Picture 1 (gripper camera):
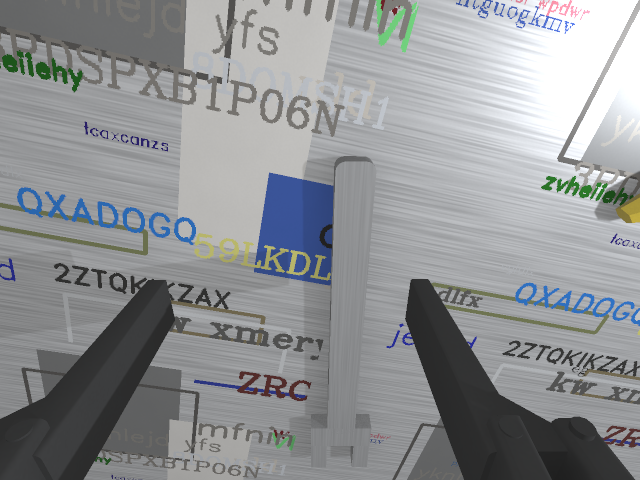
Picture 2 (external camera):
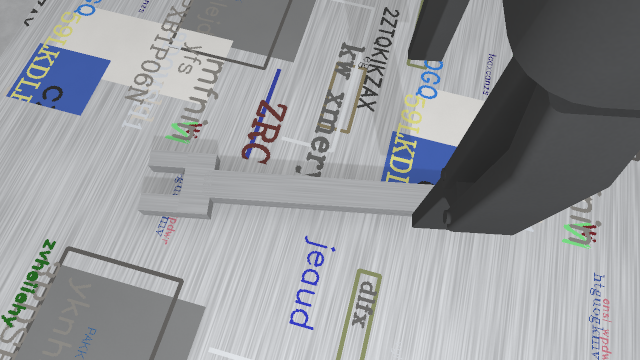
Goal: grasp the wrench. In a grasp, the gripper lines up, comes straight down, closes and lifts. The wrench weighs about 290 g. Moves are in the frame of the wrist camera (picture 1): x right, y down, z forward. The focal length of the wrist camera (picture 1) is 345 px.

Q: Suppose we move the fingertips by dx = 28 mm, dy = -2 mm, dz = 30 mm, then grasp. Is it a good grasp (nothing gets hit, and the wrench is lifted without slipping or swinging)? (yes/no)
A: no

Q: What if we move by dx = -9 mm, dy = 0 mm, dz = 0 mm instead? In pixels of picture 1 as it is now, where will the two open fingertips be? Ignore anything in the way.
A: (147, 300) and (384, 300)

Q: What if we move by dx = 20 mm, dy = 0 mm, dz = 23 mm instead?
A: (236, 291) and (438, 291)
